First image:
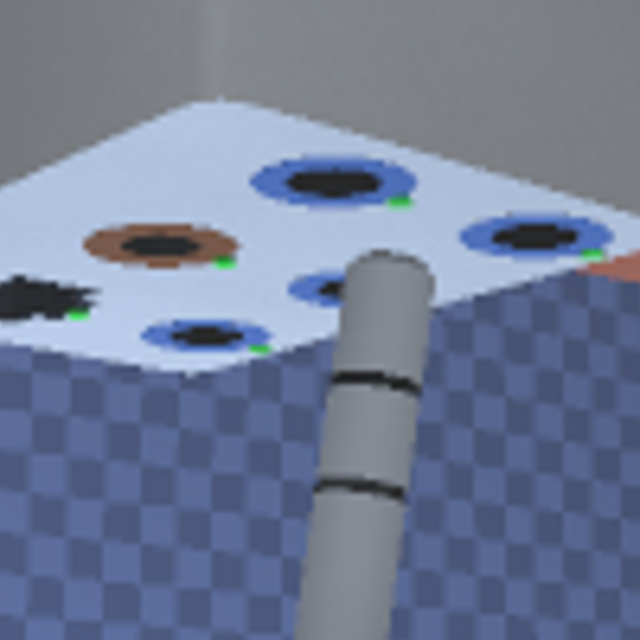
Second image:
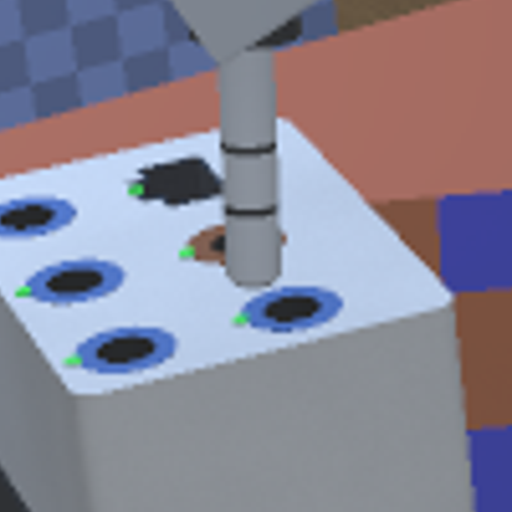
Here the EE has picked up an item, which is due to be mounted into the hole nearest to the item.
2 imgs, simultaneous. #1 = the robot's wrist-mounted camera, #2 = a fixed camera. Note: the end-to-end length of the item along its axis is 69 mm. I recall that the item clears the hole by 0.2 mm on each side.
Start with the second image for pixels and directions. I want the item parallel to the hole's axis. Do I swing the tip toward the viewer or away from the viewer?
Away
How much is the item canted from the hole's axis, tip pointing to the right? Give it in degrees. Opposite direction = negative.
-5
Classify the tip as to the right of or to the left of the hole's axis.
Left
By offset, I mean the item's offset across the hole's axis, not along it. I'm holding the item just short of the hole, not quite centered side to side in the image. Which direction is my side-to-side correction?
Rightward.
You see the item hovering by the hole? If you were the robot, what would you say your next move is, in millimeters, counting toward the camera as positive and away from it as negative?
-2.4 mm
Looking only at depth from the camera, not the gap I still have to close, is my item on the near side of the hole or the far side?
It's on the near side.
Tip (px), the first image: (392, 260)
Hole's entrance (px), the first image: (334, 182)
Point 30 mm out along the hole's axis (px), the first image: (333, 604)
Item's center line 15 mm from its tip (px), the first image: (364, 466)
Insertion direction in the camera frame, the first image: [0.00, -1.00, 0.07]
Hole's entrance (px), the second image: (292, 308)
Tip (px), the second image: (254, 282)
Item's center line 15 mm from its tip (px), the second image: (249, 159)
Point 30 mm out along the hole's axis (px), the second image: (262, 75)
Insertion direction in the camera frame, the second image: [0.02, 0.89, 0.45]
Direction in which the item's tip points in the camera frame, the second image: [-0.04, 0.94, 0.34]
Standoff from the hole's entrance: 5.2 mm
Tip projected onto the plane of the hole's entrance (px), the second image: (259, 321)
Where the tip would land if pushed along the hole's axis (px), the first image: (392, 190)
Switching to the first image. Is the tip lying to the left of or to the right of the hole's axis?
Right
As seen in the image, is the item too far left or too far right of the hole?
Too far right
